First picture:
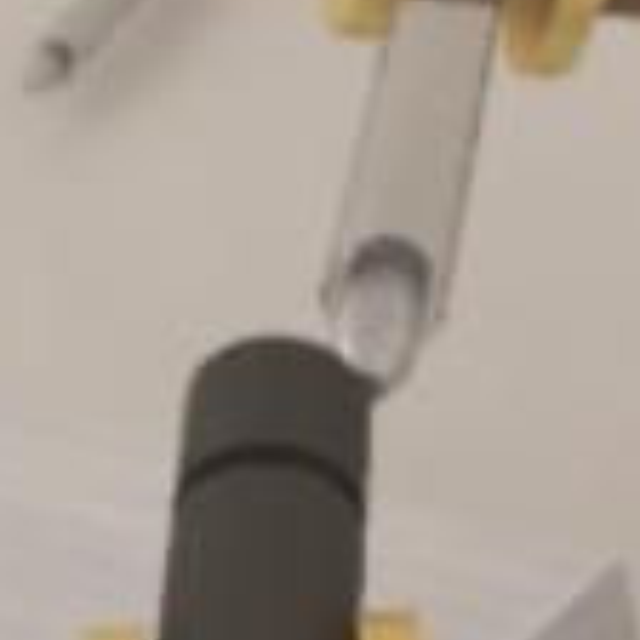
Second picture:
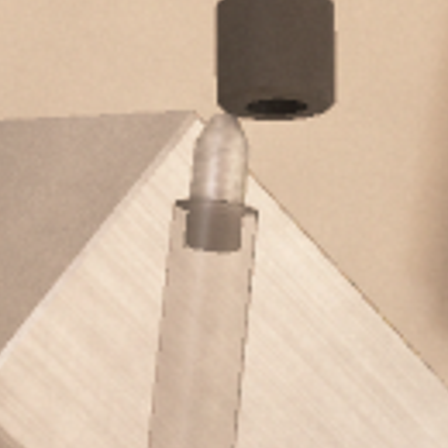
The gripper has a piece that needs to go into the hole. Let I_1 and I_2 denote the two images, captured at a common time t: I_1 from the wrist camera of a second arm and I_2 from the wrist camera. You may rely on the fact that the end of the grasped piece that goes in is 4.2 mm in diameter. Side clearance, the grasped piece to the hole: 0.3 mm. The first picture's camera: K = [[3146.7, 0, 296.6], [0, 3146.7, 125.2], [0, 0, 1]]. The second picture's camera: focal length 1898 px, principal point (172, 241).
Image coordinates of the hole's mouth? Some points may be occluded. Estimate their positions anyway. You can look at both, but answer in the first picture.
(279, 401)
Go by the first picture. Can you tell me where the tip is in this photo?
(365, 388)
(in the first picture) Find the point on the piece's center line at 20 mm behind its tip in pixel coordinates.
(414, 158)
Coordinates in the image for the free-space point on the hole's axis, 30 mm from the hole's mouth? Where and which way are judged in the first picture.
(309, 44)
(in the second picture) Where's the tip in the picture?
(225, 117)
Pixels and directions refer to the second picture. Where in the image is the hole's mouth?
(276, 107)
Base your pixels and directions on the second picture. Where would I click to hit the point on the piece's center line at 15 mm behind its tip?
(204, 314)
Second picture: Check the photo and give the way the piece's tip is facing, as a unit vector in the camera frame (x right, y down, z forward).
[0.10, -0.98, 0.17]
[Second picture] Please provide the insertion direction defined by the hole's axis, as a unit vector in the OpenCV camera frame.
[0.00, -0.98, 0.19]
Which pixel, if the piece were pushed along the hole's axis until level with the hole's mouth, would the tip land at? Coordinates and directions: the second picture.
(225, 103)
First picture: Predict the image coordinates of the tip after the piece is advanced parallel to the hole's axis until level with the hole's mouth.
(364, 402)
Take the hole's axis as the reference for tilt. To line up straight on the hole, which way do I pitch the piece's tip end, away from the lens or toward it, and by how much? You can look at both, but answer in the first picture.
Away from the lens, 2°
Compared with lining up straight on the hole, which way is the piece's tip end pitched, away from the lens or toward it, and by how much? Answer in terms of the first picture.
Toward the lens, 2°
